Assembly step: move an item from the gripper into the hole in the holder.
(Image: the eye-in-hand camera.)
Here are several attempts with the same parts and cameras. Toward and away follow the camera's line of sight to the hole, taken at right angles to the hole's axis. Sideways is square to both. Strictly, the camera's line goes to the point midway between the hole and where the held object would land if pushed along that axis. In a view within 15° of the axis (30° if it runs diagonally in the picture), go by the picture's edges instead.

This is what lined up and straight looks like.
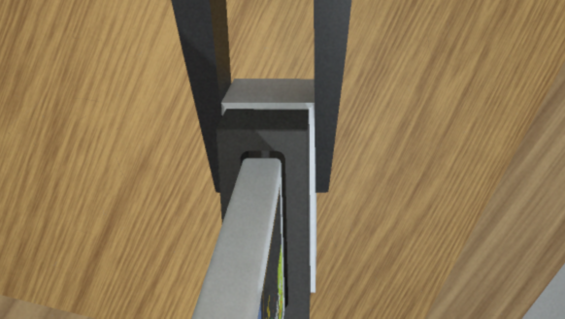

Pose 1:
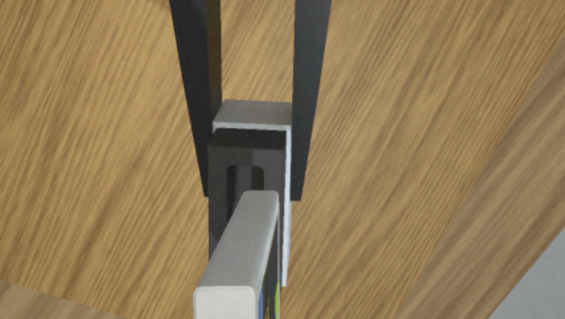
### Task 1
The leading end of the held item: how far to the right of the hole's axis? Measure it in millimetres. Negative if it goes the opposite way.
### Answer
8

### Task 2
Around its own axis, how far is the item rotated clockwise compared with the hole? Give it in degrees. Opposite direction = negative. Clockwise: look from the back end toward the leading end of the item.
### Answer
-3

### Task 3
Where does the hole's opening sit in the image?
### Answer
(244, 234)

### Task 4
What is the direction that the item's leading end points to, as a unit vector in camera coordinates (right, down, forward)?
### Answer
[-0.04, -0.07, 1.00]

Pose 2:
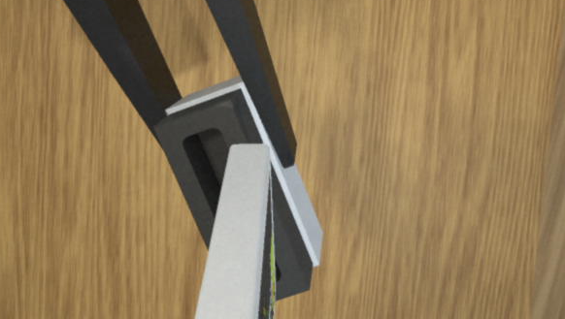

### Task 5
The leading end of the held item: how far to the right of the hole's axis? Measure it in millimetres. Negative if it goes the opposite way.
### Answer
7

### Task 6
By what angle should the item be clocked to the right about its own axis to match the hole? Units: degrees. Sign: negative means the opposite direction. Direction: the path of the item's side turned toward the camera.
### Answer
-21

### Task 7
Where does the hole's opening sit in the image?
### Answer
(233, 211)

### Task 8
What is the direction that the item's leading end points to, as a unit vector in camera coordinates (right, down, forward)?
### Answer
[-0.07, -0.43, 0.90]

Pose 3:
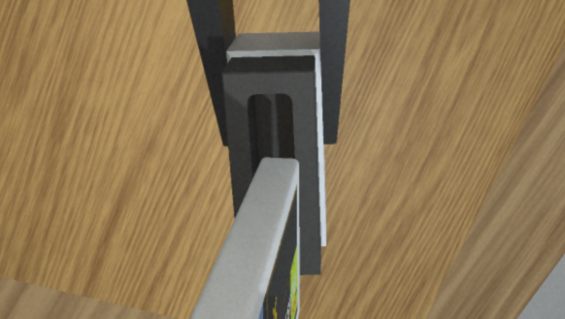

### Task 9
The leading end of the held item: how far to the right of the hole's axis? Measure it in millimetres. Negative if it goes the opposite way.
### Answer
4

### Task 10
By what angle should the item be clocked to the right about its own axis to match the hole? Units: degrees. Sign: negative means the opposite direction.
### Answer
-2

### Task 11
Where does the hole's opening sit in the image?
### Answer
(274, 180)

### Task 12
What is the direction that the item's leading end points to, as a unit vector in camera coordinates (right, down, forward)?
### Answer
[0.06, -0.31, 0.95]

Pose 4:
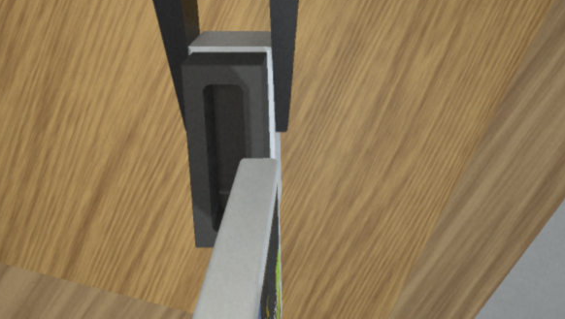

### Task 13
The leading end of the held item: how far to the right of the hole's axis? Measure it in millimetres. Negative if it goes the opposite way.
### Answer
16

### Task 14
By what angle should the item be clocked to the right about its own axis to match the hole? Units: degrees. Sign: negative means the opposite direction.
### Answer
0

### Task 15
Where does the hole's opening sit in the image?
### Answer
(226, 161)

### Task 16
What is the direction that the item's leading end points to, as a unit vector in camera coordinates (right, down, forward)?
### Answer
[-0.03, -0.31, 0.95]

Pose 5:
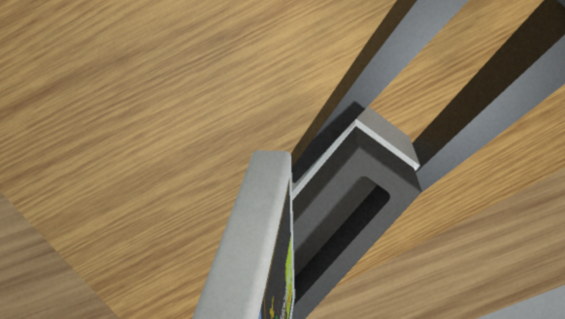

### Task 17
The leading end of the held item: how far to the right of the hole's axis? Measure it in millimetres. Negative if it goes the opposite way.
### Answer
-15

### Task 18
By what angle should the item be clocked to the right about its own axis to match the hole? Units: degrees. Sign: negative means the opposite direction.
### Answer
38

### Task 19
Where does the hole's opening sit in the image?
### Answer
(324, 244)

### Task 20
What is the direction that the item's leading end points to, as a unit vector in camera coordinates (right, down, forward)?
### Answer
[0.03, -0.37, 0.93]

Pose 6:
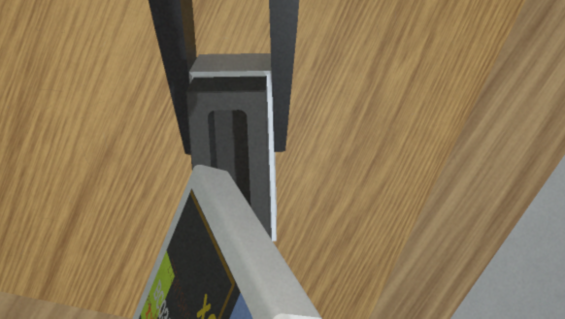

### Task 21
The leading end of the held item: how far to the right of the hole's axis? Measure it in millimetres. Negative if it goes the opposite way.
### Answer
-10

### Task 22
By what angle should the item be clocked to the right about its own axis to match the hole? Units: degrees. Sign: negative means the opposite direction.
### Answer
-25

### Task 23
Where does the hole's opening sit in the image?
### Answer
(231, 184)

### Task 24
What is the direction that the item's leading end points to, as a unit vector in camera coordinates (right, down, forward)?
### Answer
[-0.42, -0.27, 0.86]

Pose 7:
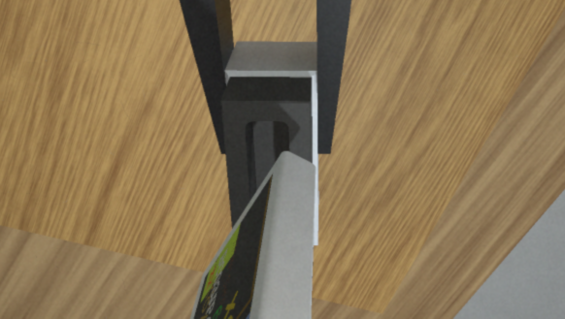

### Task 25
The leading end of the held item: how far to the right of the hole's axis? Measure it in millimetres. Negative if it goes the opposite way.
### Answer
-3

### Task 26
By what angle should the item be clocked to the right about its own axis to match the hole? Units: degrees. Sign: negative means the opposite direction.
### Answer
-31

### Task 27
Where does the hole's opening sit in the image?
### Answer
(270, 197)

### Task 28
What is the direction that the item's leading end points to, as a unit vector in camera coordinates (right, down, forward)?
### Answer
[-0.02, -0.41, 0.91]
